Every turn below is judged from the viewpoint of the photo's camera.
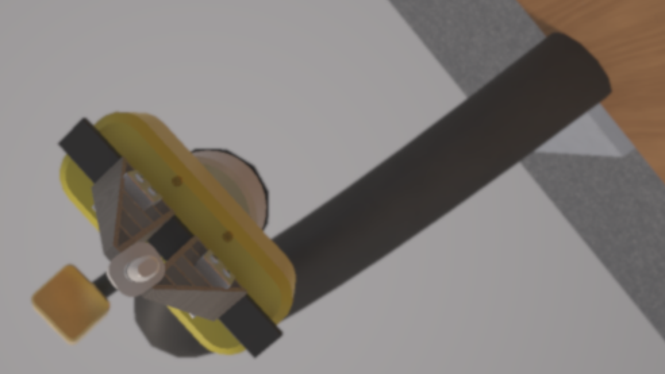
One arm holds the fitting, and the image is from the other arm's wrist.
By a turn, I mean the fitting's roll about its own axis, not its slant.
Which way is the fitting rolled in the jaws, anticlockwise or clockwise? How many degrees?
Clockwise, 8°
